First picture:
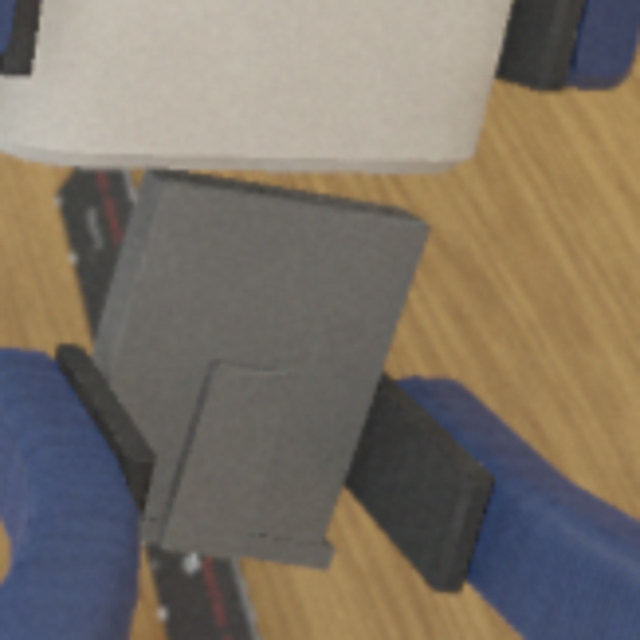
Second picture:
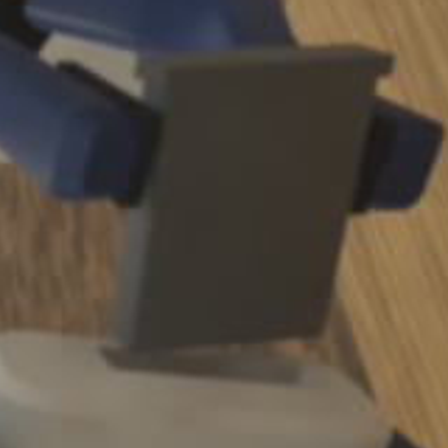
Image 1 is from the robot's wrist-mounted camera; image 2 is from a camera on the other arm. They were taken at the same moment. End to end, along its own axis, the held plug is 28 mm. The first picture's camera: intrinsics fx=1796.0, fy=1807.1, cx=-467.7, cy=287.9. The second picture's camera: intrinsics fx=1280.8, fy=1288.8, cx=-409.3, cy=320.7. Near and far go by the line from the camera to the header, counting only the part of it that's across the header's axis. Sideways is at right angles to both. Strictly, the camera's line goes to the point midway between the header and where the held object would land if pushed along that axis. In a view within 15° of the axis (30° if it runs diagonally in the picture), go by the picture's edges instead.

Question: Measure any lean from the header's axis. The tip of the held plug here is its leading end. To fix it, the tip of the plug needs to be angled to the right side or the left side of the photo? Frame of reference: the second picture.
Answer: It needs to be angled to the left side.
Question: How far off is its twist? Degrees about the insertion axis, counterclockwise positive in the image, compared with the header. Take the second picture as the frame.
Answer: +9
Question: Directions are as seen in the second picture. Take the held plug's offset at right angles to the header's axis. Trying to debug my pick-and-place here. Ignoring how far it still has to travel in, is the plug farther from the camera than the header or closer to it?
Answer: Farther
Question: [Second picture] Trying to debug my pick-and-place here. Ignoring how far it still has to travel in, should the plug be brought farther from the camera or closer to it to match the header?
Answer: Closer
